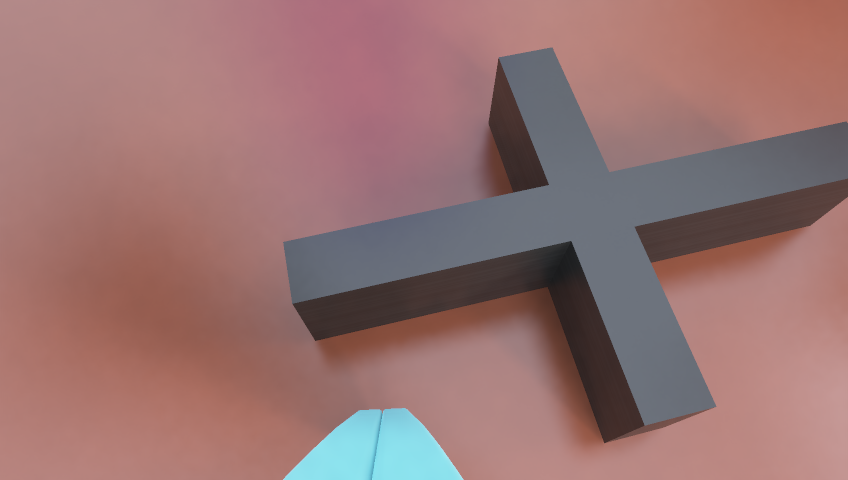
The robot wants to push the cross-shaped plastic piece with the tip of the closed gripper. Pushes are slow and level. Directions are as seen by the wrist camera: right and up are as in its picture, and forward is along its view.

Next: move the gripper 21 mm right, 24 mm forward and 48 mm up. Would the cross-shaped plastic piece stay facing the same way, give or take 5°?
No
